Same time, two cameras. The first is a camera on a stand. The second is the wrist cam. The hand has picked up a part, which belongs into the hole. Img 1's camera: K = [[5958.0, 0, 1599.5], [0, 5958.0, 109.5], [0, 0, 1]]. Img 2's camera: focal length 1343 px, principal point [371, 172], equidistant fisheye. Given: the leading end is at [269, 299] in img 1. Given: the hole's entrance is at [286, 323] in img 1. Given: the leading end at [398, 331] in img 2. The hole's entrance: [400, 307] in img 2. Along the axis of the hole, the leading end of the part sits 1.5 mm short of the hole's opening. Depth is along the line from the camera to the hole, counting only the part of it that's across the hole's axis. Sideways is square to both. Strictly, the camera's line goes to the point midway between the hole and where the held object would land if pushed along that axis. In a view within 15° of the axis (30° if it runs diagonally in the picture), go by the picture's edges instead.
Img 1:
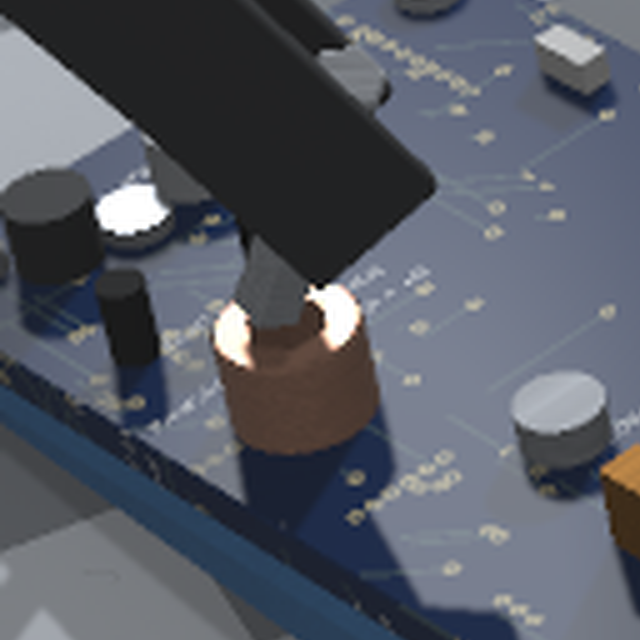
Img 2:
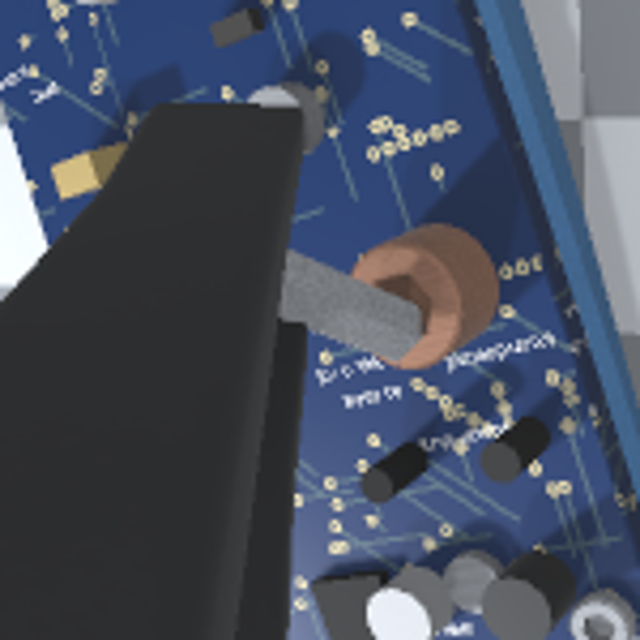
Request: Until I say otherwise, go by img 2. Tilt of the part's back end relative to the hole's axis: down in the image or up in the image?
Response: Up

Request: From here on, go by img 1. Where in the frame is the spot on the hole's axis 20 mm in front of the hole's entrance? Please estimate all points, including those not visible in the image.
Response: [241, 126]

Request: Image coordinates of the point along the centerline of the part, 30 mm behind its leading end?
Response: [337, 107]

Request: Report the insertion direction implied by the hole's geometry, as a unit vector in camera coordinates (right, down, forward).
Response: [0.05, 0.80, 0.60]

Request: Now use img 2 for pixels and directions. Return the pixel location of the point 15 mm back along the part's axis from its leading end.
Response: [294, 288]

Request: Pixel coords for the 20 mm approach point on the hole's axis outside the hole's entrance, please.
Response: [283, 370]

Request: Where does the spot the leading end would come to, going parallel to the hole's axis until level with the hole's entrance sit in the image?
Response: [406, 326]

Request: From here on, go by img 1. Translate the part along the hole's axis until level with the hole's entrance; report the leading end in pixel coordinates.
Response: [272, 314]

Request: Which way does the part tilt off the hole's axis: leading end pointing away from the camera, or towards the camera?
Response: Away
